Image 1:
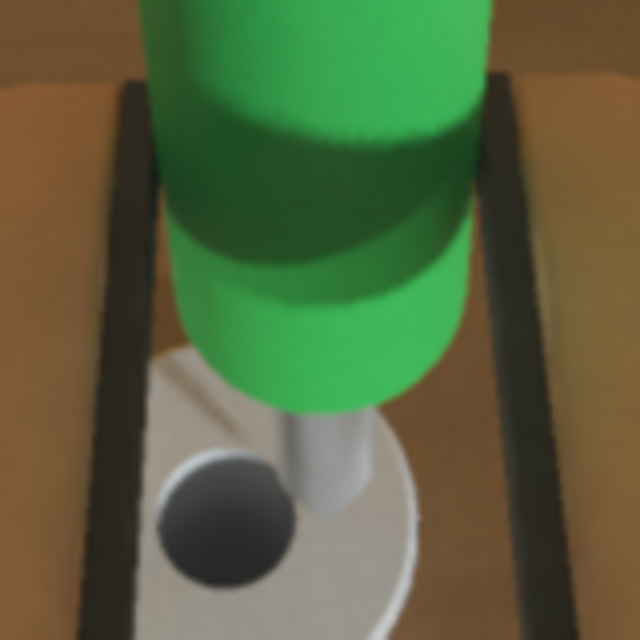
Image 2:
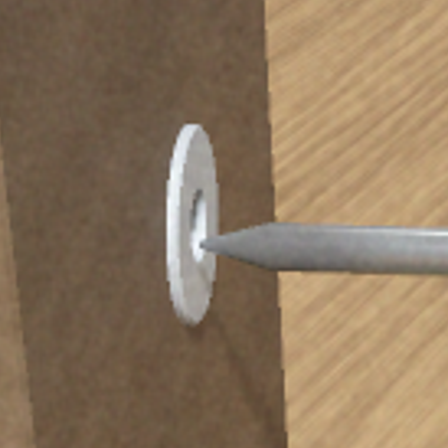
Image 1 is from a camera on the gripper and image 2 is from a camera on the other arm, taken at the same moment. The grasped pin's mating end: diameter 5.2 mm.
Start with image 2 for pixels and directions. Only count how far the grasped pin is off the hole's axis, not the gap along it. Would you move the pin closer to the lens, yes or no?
No
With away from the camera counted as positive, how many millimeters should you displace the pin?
5 mm
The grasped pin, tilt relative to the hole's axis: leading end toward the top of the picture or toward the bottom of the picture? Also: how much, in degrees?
0.0°
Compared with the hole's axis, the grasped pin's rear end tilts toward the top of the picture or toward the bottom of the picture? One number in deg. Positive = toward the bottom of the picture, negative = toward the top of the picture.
0.0
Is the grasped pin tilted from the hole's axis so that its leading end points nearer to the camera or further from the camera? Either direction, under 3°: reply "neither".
neither
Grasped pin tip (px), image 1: (324, 513)
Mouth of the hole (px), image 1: (226, 518)
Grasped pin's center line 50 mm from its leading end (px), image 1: (315, 69)
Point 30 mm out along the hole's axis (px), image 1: (201, 291)
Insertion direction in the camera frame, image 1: [0.02, 0.63, 0.78]
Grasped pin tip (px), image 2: (199, 244)
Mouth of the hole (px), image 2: (198, 225)
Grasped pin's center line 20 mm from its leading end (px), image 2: (385, 250)
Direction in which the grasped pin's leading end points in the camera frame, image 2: [-0.99, -0.04, 0.09]
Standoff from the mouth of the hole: 1 mm
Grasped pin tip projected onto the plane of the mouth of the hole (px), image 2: (188, 244)
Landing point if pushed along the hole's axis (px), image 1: (325, 520)
